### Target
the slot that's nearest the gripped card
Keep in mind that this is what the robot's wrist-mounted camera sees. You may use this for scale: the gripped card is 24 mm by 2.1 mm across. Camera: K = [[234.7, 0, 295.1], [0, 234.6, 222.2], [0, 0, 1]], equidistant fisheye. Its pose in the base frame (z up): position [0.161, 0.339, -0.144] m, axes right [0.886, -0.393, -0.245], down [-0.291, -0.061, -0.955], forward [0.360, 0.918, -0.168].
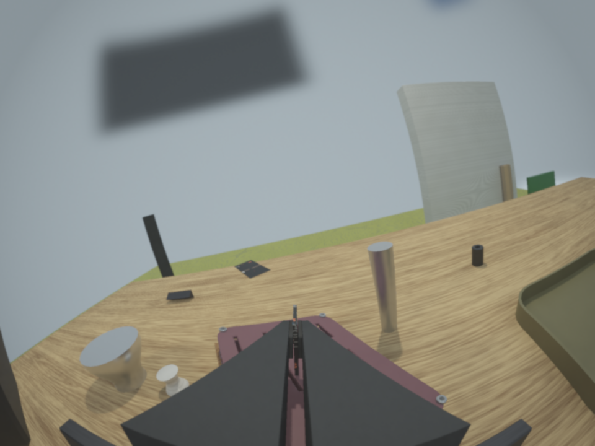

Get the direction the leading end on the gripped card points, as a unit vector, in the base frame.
[-0.24, -0.02, -0.97]
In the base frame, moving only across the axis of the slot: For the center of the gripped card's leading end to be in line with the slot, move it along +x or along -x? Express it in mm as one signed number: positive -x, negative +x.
3
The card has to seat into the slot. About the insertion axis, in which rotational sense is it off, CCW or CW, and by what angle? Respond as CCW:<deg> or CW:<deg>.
CW:23.2
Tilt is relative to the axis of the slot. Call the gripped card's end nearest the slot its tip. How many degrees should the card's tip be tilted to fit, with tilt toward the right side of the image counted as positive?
-3.1°
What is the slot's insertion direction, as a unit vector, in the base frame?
[-0.29, 0.00, -0.96]
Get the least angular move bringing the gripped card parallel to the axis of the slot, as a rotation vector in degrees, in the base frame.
[1, 3, 0]
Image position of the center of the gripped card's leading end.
(296, 362)
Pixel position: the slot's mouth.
(292, 377)
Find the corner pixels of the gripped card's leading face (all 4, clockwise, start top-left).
(294, 351), (298, 351), (298, 375), (294, 375)
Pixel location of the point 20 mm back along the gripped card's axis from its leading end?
(295, 333)
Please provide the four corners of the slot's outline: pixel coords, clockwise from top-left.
(282, 366), (286, 365), (303, 389), (299, 391)
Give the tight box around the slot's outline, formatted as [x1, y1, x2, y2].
[282, 365, 303, 391]
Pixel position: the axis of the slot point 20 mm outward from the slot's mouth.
(293, 350)
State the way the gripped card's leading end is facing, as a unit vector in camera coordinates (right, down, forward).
[0.03, 1.00, 0.05]
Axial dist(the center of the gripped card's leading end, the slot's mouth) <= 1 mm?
No
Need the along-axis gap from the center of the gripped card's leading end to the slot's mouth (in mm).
9
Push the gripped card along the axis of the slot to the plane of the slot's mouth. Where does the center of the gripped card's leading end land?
(296, 374)
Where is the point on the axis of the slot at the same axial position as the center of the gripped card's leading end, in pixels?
(292, 365)
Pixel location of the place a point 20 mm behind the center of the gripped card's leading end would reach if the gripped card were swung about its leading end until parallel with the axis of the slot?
(297, 333)
